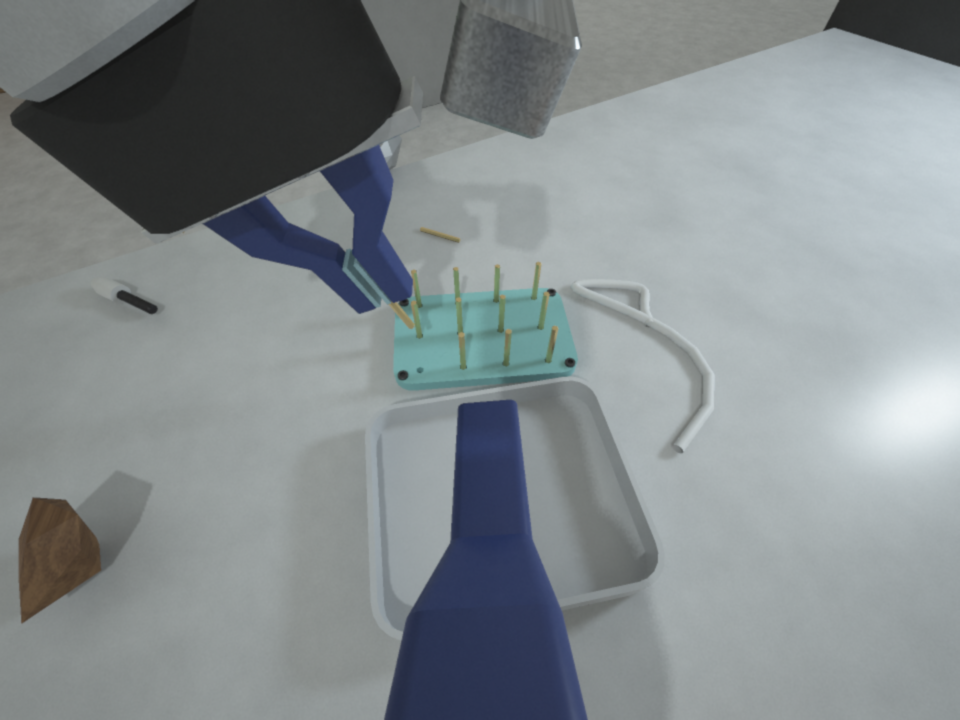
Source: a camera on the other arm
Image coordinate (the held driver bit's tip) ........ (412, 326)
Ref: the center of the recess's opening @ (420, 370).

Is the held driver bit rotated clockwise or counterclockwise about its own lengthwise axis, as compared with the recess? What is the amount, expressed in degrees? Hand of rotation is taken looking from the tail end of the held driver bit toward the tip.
Unclear from this view: somewhere between 8 degrees clockwise and 37 degrees counterclockwise. I'd look again from closer, or from another side.
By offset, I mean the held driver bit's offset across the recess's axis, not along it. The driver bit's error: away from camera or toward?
Away from the camera.
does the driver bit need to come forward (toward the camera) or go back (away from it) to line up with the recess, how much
forward, 1 mm
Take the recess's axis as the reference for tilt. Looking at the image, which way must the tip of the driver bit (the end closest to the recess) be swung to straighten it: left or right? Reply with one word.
left
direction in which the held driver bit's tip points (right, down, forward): [0.37, 0.52, 0.77]
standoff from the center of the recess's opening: 35 mm
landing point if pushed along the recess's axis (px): (420, 368)
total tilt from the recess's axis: 22 degrees
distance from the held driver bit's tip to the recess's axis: 1 mm
